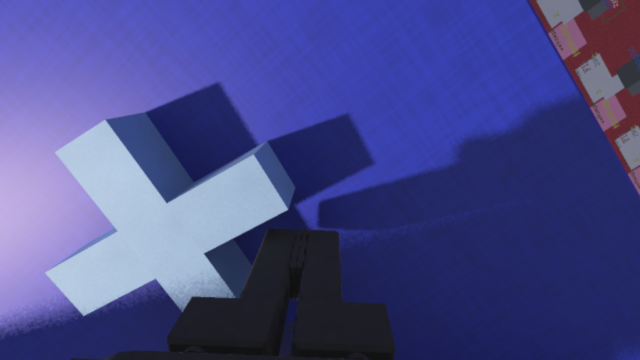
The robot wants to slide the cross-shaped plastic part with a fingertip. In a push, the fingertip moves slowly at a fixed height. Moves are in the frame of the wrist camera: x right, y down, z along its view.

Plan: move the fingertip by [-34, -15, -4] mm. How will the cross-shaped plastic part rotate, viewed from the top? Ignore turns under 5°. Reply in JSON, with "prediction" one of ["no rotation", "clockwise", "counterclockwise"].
{"prediction": "counterclockwise"}

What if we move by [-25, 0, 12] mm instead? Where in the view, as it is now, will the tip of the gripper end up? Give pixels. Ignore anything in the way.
[250, 237]

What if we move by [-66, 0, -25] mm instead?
[110, 256]
